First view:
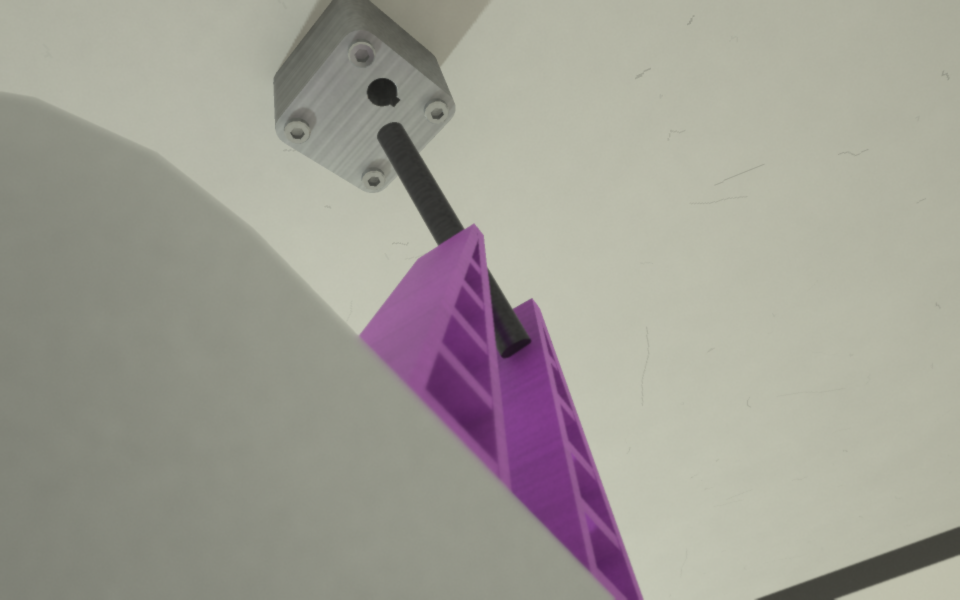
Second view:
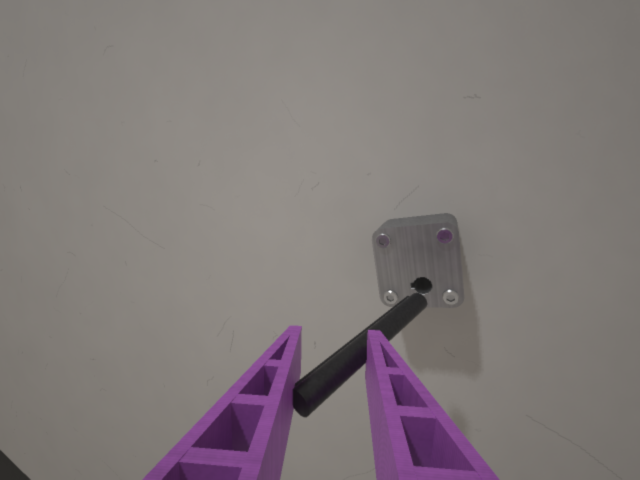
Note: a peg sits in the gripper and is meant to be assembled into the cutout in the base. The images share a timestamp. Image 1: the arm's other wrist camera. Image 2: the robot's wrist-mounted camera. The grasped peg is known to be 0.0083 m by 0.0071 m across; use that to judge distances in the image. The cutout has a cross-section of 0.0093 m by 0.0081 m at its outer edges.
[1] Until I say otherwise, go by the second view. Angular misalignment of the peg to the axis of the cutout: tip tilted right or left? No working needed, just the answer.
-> Right
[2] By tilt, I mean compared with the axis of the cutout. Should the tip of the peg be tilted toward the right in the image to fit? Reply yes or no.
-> no
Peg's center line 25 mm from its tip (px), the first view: [433, 207]
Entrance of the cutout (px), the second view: [422, 285]
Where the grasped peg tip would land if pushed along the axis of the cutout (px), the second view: [422, 283]
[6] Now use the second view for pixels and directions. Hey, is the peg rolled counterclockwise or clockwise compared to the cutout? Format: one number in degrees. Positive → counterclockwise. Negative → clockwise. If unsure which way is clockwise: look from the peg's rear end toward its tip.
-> -11
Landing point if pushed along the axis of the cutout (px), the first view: [380, 95]
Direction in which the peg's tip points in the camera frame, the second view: [0.68, -0.24, 0.69]
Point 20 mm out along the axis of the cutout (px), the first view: [393, 132]
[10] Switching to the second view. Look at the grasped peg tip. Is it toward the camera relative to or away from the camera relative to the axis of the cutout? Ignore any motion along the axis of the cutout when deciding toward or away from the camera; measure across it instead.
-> Toward
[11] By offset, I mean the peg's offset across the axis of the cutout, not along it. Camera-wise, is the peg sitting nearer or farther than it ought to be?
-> nearer
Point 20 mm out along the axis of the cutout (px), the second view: [418, 304]
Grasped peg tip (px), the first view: [390, 133]
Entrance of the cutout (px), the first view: [382, 92]
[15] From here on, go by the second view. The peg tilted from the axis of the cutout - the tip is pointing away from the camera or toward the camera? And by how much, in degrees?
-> 6° toward
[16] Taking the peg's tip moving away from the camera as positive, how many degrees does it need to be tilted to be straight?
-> 6°
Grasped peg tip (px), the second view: [418, 301]
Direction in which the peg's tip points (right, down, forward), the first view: [-0.46, -0.79, 0.41]
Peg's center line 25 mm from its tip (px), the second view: [385, 329]
